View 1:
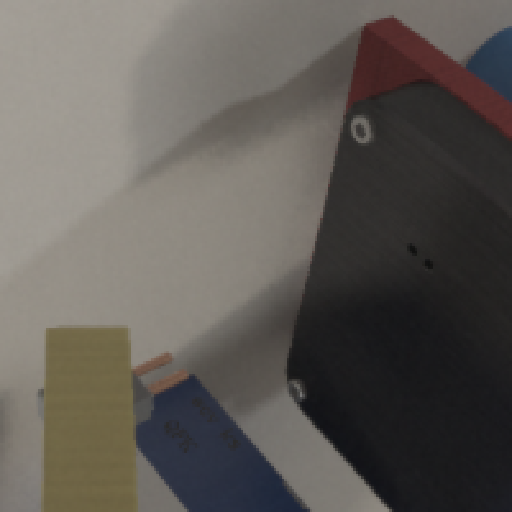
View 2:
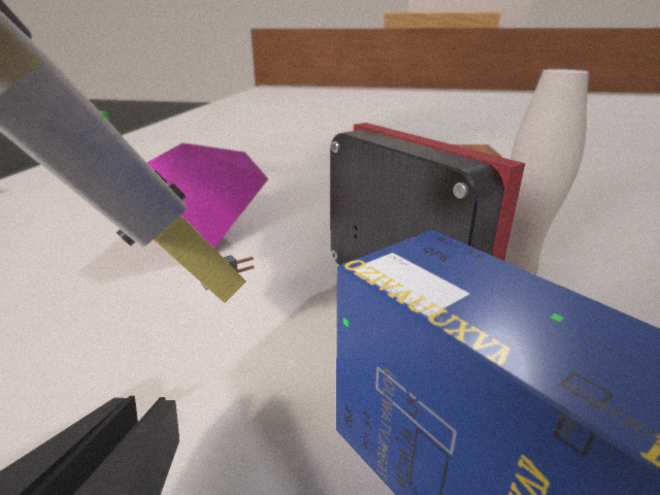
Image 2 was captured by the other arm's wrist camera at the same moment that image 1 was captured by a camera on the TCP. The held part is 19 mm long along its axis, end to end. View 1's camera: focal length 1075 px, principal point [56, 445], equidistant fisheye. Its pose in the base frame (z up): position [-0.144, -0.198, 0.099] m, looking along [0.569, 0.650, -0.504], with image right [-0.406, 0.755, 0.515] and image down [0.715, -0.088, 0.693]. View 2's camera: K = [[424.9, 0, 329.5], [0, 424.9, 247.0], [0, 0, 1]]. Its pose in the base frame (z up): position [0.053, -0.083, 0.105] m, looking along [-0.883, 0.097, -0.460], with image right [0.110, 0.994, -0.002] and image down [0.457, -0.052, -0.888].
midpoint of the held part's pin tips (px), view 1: [177, 365]
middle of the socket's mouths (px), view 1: [419, 257]
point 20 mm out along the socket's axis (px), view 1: [320, 305]
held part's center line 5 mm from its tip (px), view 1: [145, 380]
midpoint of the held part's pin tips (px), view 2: [253, 262]
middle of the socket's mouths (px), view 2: [355, 232]
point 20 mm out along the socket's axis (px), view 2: [313, 244]
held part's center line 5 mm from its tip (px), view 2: [239, 266]
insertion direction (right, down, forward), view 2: [0.82, -0.26, 0.50]
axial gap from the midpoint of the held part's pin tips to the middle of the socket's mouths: 44.5 mm
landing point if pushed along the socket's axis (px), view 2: [353, 231]
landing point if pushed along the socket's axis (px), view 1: [420, 249]
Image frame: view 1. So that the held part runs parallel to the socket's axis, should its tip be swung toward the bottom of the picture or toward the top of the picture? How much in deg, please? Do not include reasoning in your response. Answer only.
0 degrees
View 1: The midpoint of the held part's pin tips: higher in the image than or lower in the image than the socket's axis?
higher
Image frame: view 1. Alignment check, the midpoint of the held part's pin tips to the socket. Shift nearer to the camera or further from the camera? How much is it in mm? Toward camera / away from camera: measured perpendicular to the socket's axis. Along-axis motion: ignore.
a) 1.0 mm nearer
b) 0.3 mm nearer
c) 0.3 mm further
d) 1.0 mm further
d
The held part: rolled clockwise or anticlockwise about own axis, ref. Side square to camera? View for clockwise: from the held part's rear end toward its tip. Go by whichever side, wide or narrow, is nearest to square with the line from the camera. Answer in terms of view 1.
anticlockwise
